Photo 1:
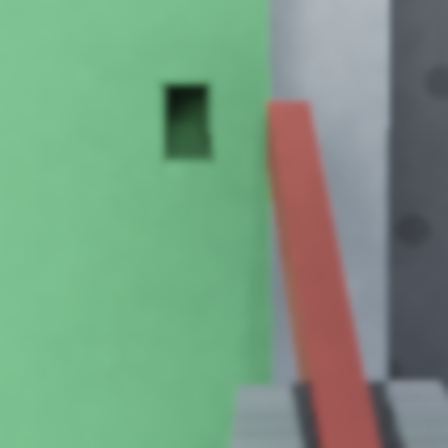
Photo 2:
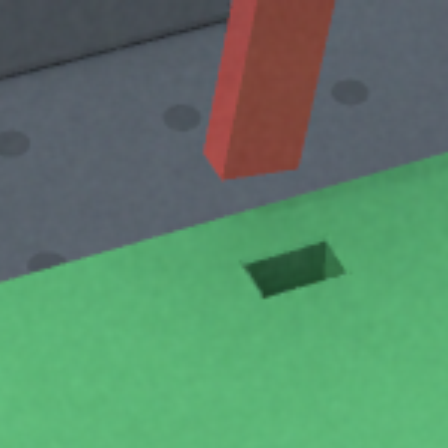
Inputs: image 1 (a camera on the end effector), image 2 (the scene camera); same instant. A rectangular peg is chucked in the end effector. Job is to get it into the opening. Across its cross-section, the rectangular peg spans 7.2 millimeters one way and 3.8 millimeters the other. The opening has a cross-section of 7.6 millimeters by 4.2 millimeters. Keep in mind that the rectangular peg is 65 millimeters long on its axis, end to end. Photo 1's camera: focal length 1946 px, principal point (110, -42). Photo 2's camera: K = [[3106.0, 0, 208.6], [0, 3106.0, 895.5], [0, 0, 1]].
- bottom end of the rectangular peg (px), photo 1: (288, 135)
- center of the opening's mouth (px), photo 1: (187, 124)
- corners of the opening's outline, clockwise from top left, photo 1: (163, 85), (209, 85), (210, 162), (165, 163)
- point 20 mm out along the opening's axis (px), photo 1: (187, 206)
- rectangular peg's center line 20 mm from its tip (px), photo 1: (309, 257)
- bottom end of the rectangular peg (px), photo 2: (251, 160)
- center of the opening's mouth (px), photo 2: (295, 266)
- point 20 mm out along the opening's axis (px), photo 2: (306, 79)
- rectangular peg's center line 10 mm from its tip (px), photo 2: (271, 61)
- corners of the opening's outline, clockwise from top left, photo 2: (244, 261), (326, 237), (347, 270), (264, 295)
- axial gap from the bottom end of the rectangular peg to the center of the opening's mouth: 4.0 mm
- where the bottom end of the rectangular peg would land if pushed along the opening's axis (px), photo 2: (249, 196)
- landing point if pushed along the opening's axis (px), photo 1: (285, 120)
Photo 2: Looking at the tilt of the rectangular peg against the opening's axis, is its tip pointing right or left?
left
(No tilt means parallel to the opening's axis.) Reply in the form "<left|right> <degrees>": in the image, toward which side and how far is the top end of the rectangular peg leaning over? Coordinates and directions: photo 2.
right 8
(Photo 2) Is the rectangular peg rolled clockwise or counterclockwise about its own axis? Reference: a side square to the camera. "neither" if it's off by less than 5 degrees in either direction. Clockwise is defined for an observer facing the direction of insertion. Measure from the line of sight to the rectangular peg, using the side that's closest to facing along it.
counterclockwise
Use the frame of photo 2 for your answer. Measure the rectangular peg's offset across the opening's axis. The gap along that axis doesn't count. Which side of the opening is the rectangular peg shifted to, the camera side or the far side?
The far side, 8.0 mm.
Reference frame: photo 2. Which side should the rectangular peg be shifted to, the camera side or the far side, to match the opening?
The camera side, 8.0 mm.
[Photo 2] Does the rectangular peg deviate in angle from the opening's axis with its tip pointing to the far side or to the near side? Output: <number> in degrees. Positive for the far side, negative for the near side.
-6
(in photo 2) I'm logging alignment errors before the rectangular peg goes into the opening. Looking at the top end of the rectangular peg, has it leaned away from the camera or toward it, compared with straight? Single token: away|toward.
away
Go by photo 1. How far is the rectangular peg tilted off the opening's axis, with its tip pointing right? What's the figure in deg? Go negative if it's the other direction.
-2
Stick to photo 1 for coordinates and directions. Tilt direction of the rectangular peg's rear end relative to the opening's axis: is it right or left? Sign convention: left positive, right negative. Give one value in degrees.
-2
